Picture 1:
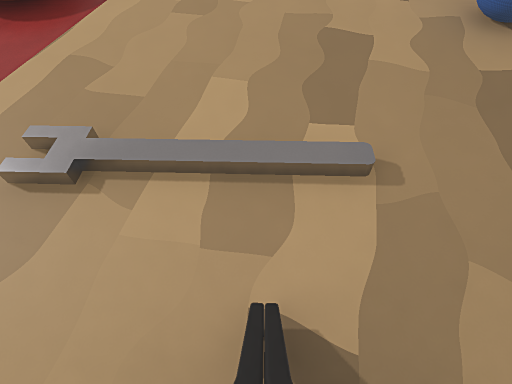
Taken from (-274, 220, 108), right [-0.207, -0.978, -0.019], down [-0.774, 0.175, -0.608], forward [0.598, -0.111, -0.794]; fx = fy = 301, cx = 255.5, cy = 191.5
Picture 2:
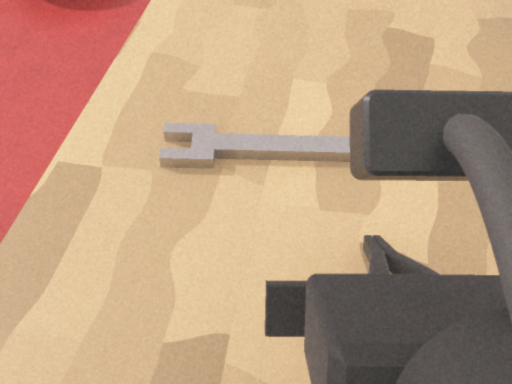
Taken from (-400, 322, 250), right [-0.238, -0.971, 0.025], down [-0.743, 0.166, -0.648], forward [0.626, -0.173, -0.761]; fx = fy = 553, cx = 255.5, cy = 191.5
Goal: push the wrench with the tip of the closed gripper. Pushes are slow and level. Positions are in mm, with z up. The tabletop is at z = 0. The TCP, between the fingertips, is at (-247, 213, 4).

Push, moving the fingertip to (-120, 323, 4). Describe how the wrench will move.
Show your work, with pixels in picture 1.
The push goes from (264, 315) to (14, 120).
In picture 1, it goes mostly left.
The center of mass is at (174, 155).
The push's line passes below the center of mass.
Pushing left, below the center of mass, turns it clockwise.
Answer: It slides, and turns clockwise by about 20° (seen from above).
